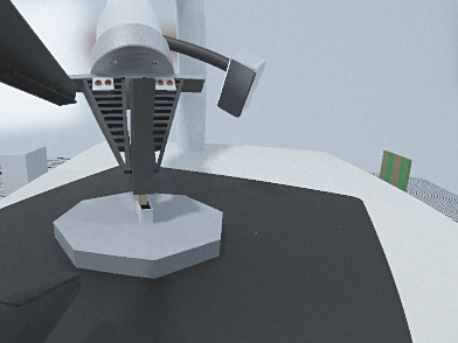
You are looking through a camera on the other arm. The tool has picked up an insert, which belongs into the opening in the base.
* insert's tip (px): (141, 199)
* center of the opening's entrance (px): (144, 203)
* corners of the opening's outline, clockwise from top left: (137, 198), (146, 198), (151, 208), (141, 209)
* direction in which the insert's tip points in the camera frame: [-0.02, 0.94, 0.35]
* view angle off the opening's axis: 71°
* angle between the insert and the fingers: 48°
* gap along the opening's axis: 2.6 mm
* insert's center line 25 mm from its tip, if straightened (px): (141, 165)
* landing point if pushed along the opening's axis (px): (141, 203)
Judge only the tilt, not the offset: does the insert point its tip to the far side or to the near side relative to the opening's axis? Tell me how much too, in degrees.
0°
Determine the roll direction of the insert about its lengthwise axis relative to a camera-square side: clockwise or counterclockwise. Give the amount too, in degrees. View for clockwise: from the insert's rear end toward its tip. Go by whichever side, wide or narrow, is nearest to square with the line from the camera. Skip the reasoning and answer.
6° counterclockwise
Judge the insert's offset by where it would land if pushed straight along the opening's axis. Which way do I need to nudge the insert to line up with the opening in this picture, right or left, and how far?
Right, 2.0 mm
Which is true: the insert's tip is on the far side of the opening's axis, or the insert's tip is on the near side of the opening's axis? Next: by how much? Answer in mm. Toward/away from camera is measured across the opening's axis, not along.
Hard to tell from this view: probably between 6.0 mm to the near side and 4.0 mm to the far side. A closer look or another angle would help.
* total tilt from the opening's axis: 0°
